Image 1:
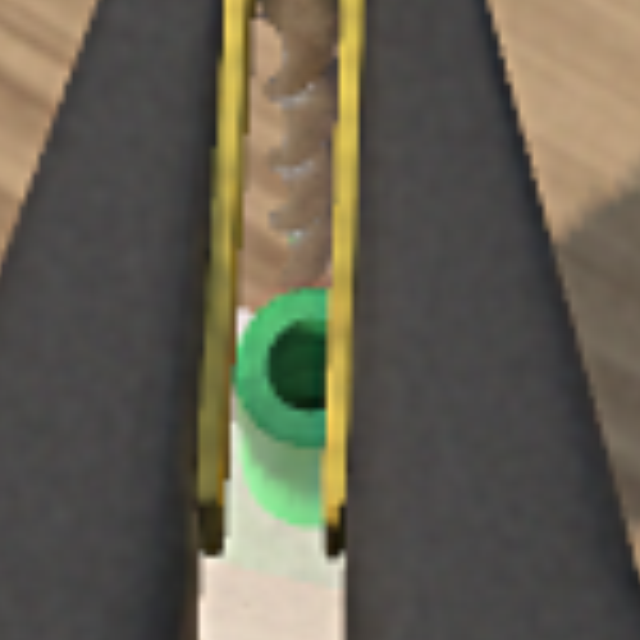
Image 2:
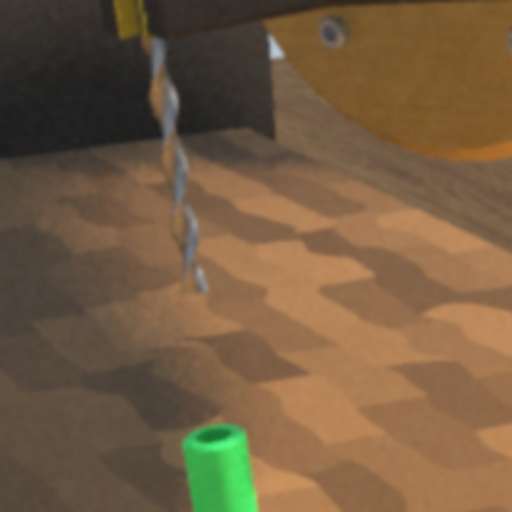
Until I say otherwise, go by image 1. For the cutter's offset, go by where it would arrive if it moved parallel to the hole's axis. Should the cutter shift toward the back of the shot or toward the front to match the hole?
Toward the back
